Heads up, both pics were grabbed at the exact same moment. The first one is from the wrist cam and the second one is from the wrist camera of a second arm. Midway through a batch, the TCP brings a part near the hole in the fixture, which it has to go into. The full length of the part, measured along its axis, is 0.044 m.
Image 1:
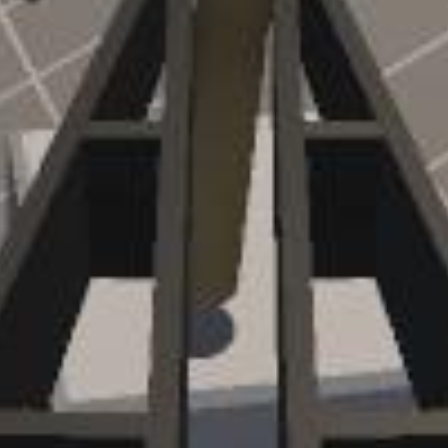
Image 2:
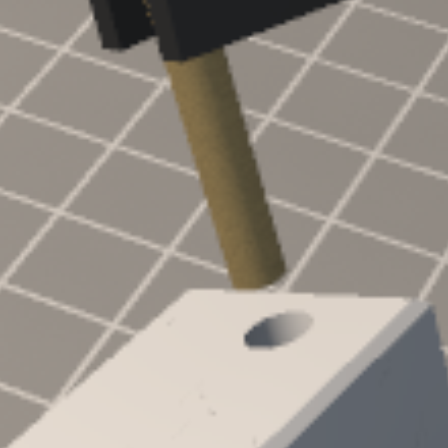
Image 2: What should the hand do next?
It's lined up and straight, so slide it straight in.
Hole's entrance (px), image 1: (193, 327)
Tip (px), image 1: (205, 283)
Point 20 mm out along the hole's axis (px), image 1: (209, 179)
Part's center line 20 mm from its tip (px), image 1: (221, 126)
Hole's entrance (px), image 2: (278, 330)
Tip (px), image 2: (259, 277)
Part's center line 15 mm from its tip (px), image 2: (221, 148)
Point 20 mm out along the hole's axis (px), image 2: (228, 162)
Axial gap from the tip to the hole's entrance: 6.5 mm
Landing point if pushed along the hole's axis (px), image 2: (274, 328)
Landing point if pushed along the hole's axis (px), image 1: (200, 328)

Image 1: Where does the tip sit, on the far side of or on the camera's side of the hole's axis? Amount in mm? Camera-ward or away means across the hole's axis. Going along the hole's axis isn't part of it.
0.0 mm
